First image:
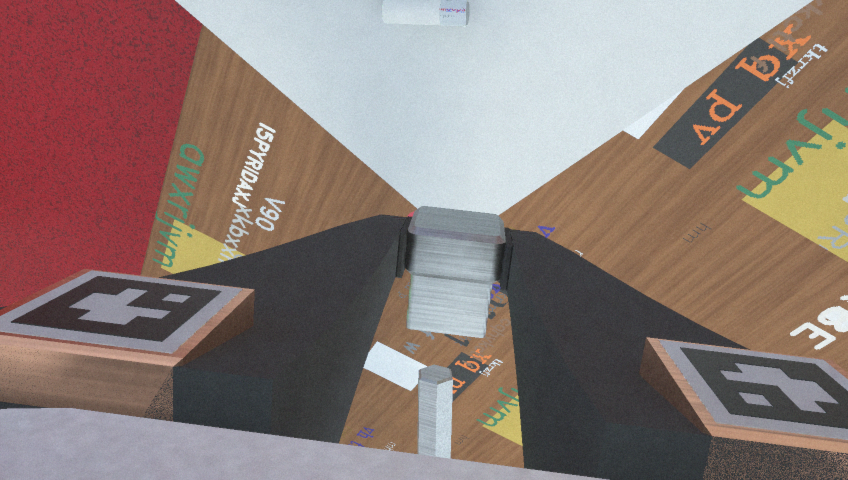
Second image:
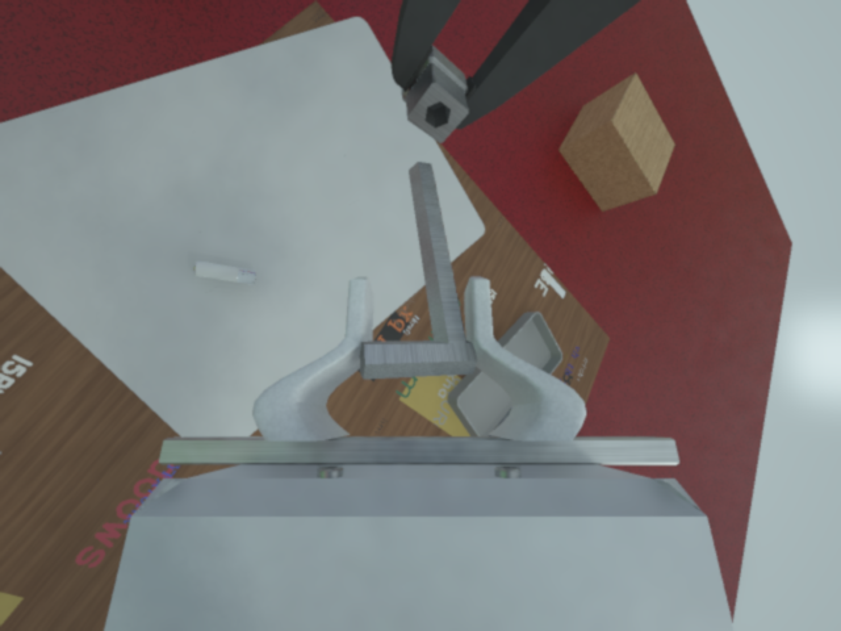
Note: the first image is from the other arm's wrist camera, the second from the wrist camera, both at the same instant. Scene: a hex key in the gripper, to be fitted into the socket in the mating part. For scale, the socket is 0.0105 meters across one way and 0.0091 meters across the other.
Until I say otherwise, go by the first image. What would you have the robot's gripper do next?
Tilt the hex key's rear end 4.7 degrees left, pivoting on its tip. Twist it 21.5 degrees clockwise, as seen from its rear end. Shift the hex key 1 mm right and 11 mm towards the camera. Then slide it straight in.
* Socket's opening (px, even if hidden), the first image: [447, 317]
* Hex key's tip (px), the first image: [435, 372]
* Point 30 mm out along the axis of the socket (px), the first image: [434, 426]
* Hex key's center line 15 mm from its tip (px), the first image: [434, 422]
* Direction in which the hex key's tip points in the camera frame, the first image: [0.01, -0.95, -0.32]
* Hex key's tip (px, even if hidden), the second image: [421, 170]
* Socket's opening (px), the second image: [437, 115]
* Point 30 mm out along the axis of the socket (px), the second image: [445, 168]
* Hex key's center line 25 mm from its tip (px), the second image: [430, 224]
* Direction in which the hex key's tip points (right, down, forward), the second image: [-0.12, -0.90, 0.42]
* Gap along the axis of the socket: 21 mm
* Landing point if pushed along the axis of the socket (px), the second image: [417, 135]
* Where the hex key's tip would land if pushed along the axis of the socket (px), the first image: [443, 298]
